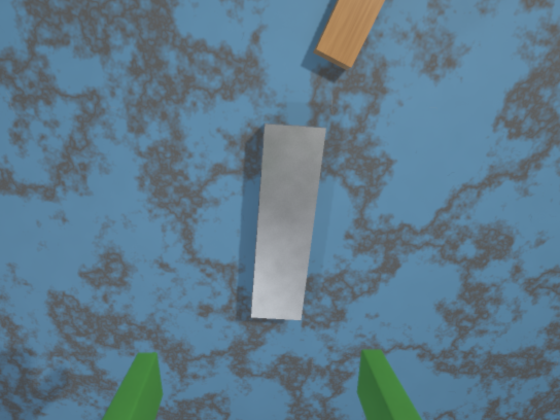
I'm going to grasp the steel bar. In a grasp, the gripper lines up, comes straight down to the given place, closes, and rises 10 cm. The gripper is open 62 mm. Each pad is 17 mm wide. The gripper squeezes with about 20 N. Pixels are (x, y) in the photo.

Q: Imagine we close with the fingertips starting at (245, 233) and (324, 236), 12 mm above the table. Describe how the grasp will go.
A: It's held firmly, and lifts cleanly.
